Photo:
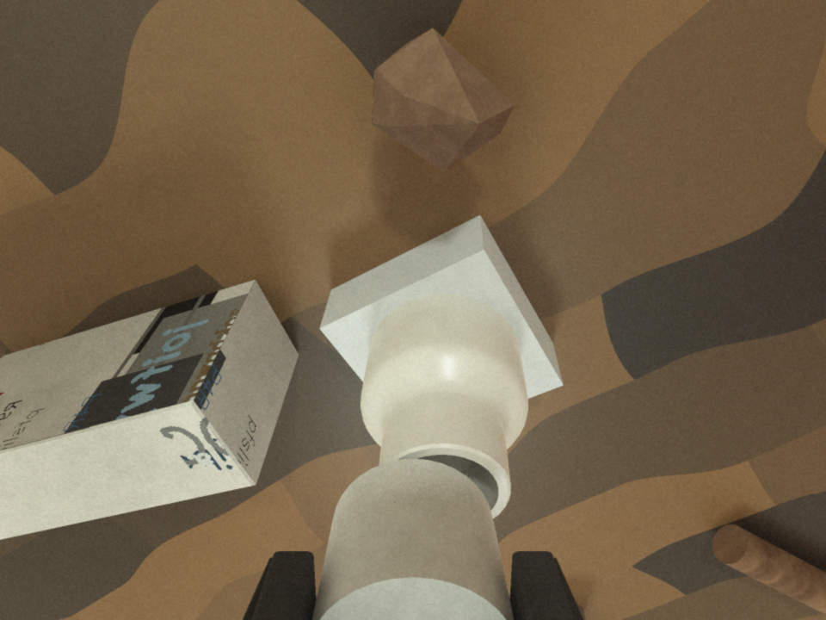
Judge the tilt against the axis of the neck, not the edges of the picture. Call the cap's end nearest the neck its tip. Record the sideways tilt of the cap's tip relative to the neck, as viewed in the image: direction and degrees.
Left, 2°
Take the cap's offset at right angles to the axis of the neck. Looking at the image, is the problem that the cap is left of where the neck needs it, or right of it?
It's left of it.
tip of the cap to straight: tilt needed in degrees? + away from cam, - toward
-18°
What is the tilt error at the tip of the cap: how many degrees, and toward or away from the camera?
18° away from the camera
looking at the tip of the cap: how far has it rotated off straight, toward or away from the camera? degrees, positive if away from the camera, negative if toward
+18°
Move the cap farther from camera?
No
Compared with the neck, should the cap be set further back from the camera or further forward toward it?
Further forward
